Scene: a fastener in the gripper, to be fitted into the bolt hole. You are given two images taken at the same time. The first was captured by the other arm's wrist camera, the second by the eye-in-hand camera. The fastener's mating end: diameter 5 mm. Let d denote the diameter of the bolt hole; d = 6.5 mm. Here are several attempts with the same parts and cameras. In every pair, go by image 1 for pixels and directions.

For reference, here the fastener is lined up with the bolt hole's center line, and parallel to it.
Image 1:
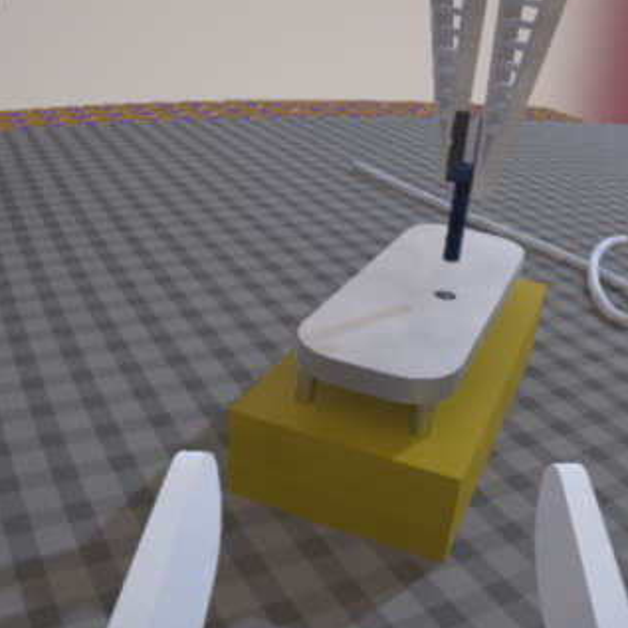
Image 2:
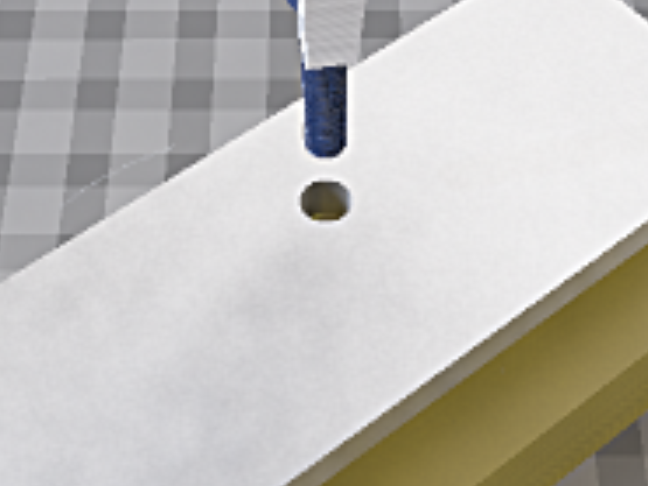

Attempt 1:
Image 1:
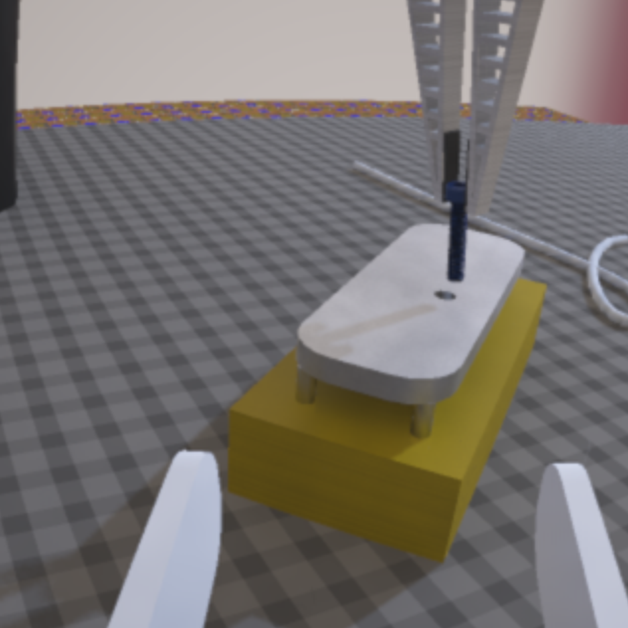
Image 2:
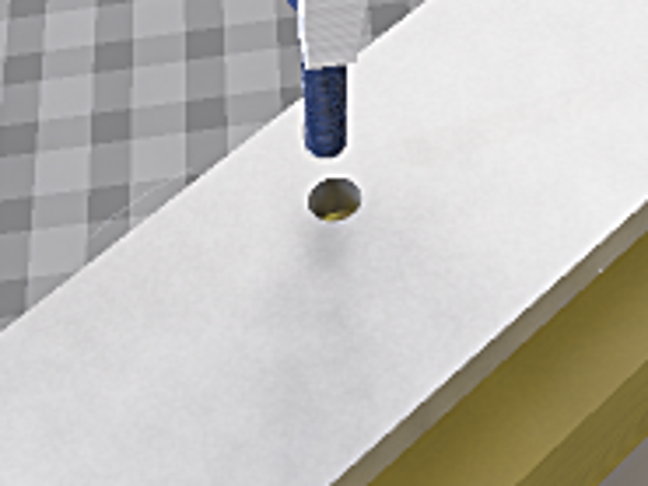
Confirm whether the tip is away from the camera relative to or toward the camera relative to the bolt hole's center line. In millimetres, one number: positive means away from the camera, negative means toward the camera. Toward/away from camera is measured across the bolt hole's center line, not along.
-2.4

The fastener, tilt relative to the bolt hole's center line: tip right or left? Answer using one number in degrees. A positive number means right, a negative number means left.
5.9

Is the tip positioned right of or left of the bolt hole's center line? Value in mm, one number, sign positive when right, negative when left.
2.1
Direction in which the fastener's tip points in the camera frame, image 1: [-0.01, 0.88, 0.47]
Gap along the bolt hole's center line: 6.3 mm

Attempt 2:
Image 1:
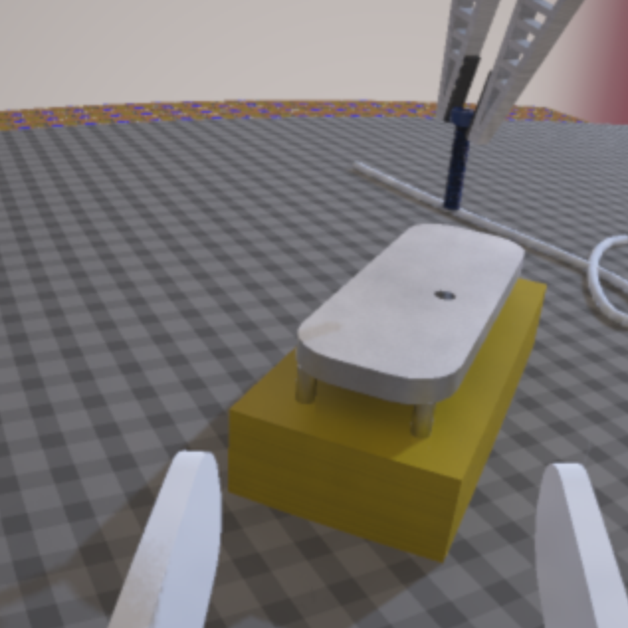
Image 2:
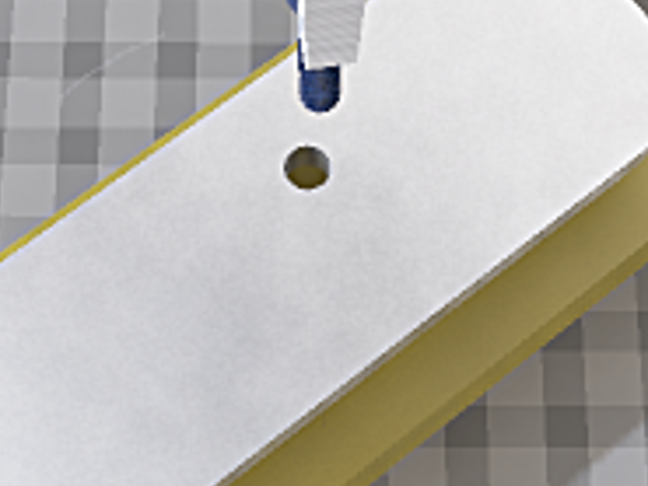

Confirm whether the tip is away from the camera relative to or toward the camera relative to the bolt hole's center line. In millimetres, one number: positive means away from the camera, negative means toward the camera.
0.3

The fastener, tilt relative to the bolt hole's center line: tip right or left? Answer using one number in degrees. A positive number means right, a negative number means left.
0.0

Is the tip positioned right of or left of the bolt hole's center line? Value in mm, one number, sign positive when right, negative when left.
-2.2
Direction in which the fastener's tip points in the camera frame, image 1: [-0.12, 0.89, 0.43]
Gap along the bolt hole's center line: 25.5 mm
